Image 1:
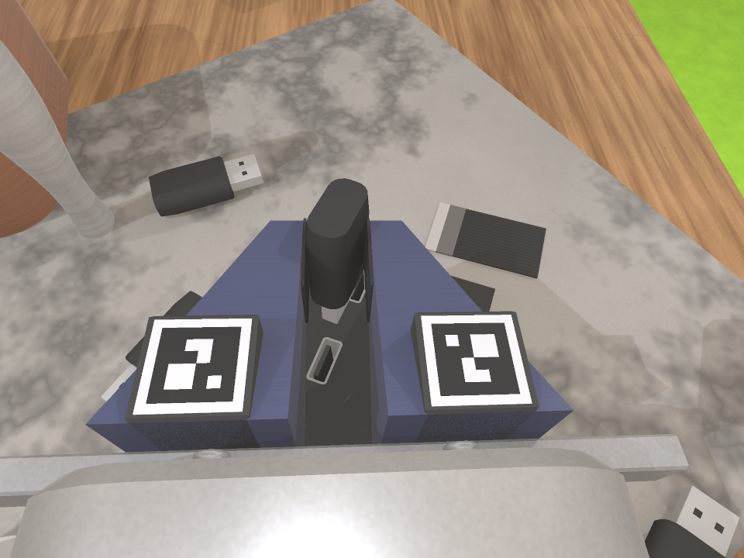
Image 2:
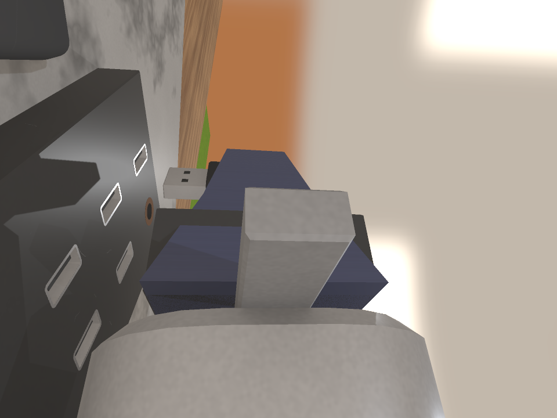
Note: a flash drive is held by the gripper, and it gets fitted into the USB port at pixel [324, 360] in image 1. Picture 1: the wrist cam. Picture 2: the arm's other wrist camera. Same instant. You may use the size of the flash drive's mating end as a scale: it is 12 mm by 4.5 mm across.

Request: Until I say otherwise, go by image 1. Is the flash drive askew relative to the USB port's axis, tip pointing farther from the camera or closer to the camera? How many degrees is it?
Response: closer, 1.8°
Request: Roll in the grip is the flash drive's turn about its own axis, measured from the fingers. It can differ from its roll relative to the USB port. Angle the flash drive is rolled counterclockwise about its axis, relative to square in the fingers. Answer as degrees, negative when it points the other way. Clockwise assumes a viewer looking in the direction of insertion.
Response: -24.7
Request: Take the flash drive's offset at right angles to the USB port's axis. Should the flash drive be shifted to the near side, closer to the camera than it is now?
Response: Yes
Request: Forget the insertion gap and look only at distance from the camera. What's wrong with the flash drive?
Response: Too far from the camera.
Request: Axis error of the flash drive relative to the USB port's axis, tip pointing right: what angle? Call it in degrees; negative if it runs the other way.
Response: -4.0
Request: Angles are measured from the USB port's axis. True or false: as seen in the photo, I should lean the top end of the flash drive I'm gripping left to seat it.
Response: True
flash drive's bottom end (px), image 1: (338, 304)
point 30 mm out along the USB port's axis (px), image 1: (312, 311)
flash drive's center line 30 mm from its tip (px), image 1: (338, 234)
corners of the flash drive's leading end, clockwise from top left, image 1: (340, 284), (354, 289), (337, 324), (321, 318)
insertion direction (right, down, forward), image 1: [0.01, 0.52, 0.86]
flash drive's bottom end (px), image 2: (166, 182)
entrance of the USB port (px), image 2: (111, 203)
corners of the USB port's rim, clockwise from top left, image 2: (117, 184), (120, 198), (105, 224), (101, 208)
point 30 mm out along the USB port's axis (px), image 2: (224, 207)
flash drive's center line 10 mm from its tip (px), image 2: (200, 183)
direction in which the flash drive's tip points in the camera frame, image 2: [-0.99, -0.03, -0.13]
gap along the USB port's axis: 11.7 mm
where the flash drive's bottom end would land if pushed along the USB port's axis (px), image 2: (126, 180)
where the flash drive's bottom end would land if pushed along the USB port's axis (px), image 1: (341, 322)
